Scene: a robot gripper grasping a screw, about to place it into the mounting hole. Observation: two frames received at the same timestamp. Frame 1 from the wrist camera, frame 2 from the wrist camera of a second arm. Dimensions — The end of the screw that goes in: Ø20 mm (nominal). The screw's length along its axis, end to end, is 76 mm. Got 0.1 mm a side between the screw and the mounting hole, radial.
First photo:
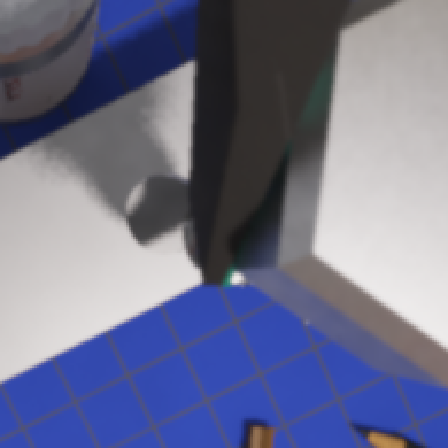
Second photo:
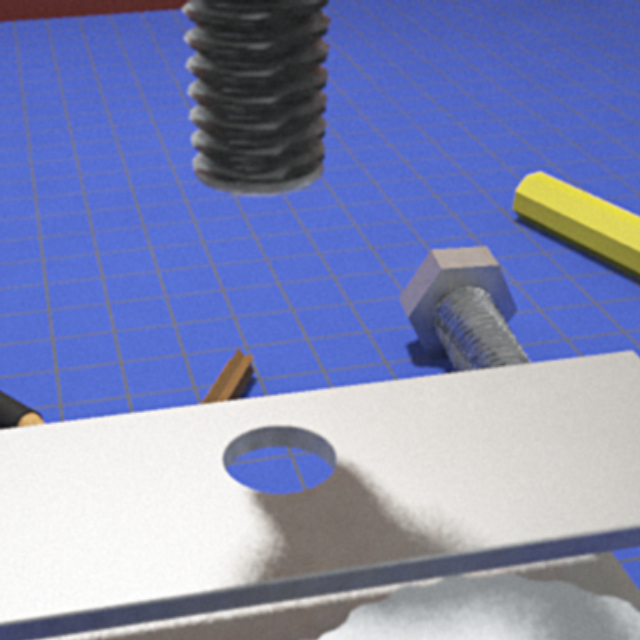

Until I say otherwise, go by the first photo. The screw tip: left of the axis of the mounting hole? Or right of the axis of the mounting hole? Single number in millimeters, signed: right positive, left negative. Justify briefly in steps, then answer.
Leading end at [232, 232], mounting hole at [165, 214]
Gap along the axis ≈ 44.4 mm
Pushed straight in, it lands at [185, 247]
Its miss has a component of 20.5 px right
Scale that way ≈ 3.93 px/mm
Offset = 20.5 / 3.93 = 5.2 mm
Answer: 5.2
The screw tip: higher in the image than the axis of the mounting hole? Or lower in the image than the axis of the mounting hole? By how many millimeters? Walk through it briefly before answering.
Leading end at [232, 232], mounting hole at [165, 214]
Gap along the axis ≈ 44.4 mm
Pushed straight in, it lands at [185, 247]
Its miss has a component of 33.8 px down in the image
Scale that way ≈ 4.02 px/mm
Offset = 33.8 / 4.02 = 8.4 mm
Answer: 8.4 mm lower
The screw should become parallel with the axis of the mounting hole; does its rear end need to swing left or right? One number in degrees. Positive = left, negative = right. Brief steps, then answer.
Leading end at [232, 232]
50 mm back along its center line: [353, 199]
If it were straight, that would be at [354, 194]
The difference has a component of 0.4 px left
At about 8.87 px/mm, that's 0.4 / 8.87 = 0.0 mm
Its rear end leans asin(0.0 / 50) = 0° that way
Answer: 0
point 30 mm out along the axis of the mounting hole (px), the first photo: [190, 197]
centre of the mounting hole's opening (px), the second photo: [279, 457]
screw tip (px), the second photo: [259, 173]
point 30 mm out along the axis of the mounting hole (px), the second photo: [279, 294]
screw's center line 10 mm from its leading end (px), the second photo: [258, 98]
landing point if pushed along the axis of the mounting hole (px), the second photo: [262, 427]
